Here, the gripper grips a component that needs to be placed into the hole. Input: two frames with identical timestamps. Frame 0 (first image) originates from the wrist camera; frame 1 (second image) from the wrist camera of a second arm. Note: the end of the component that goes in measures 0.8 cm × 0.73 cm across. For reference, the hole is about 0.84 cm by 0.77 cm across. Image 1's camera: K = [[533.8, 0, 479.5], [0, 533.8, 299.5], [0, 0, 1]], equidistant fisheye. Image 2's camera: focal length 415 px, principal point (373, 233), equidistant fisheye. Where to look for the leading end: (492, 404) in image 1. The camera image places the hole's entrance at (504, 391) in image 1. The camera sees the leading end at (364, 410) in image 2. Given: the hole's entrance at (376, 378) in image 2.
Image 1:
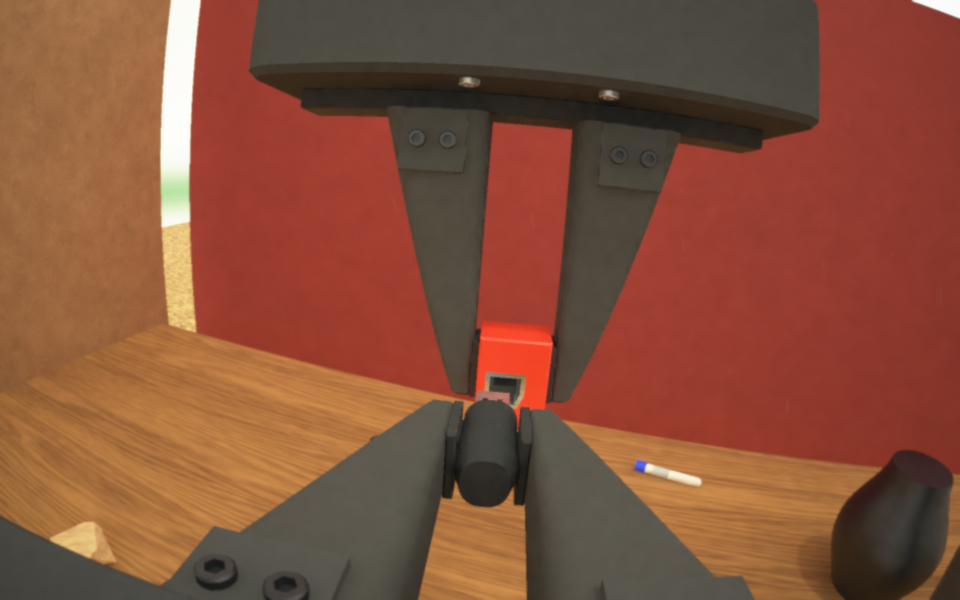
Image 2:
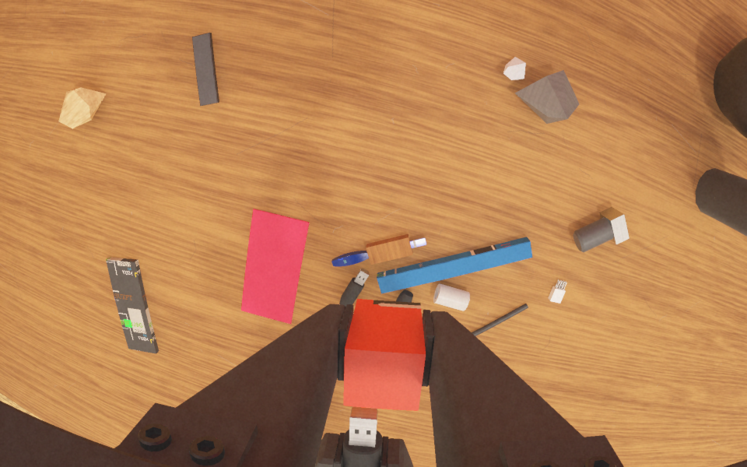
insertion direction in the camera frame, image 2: [0.05, -0.97, -0.25]
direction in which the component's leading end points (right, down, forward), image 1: [0.06, -0.21, 0.98]
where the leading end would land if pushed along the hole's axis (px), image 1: (493, 387)

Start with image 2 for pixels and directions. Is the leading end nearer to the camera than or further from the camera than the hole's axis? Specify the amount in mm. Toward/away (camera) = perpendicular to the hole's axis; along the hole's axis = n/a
0.5 mm nearer
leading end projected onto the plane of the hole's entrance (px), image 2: (366, 379)
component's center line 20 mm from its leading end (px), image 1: (488, 441)
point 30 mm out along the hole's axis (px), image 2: (371, 451)
